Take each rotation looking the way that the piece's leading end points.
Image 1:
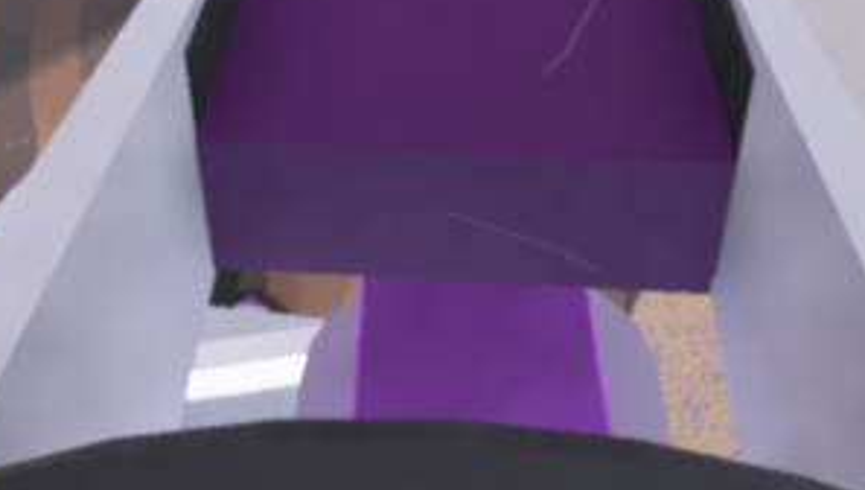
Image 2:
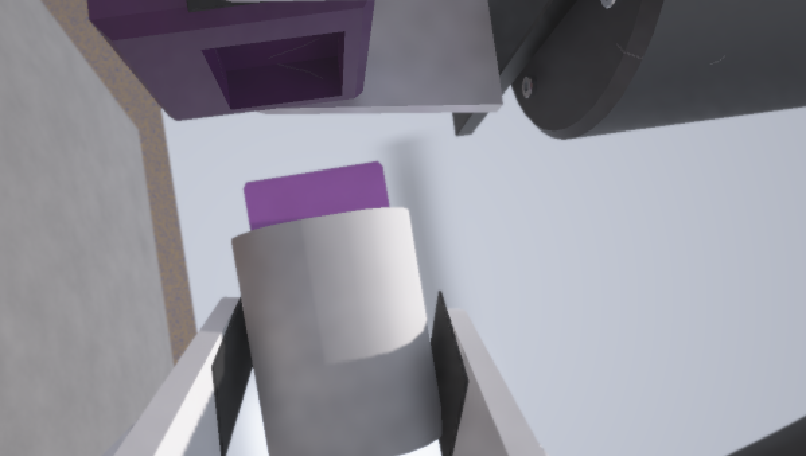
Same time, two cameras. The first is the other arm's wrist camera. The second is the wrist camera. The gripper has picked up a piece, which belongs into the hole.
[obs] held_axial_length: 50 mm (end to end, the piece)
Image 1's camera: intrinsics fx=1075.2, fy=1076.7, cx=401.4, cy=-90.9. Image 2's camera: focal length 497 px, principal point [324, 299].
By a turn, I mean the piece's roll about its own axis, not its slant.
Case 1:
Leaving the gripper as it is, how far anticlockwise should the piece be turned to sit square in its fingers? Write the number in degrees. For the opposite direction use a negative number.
5

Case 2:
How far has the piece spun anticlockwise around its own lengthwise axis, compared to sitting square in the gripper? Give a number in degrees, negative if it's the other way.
-5
